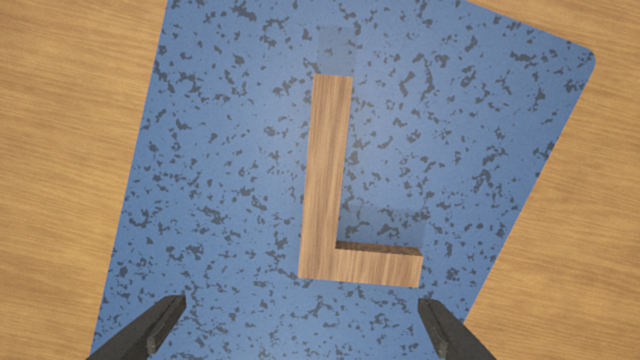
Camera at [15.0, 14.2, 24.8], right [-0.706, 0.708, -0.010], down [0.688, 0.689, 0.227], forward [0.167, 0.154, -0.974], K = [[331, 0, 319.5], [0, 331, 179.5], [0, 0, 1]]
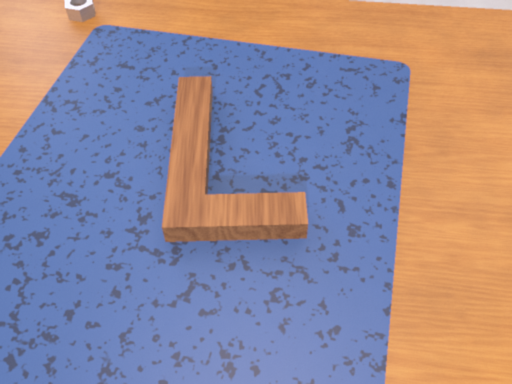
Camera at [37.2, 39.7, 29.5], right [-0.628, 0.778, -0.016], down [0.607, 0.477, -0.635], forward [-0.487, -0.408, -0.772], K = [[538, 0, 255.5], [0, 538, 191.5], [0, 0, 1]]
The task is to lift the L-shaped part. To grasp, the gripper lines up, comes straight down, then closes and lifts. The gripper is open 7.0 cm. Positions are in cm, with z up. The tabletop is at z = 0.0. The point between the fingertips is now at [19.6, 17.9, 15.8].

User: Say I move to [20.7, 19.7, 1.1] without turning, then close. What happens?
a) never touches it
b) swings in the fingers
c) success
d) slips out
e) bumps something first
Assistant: c

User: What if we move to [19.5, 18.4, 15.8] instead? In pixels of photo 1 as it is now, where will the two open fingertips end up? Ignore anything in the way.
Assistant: [200, 309] and [430, 312]

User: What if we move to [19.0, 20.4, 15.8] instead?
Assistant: [259, 339] and [483, 342]

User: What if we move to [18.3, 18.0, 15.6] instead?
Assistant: [220, 270] and [449, 273]
